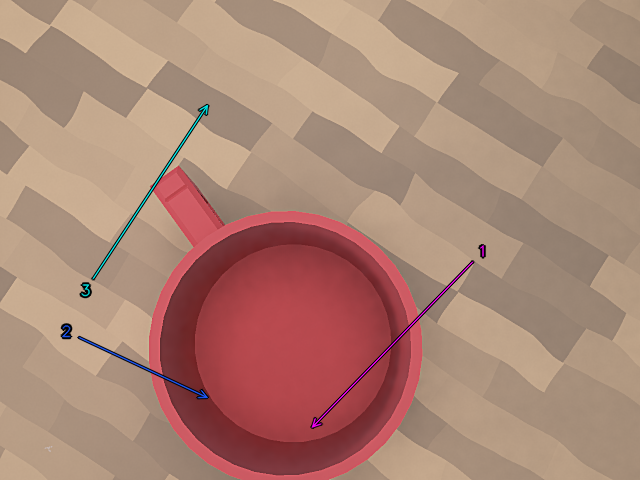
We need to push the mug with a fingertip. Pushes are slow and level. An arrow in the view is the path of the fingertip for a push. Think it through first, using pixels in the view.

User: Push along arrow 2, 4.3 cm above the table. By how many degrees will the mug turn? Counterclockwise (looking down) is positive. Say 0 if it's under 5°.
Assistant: Center of mass: (281, 330)
Path: (79, 337) to (206, 397)
Looking along the push, its line passes 3.1 cm right of the center of mass.
Pushing on the right turns it counterclockwise.
Answer: 26
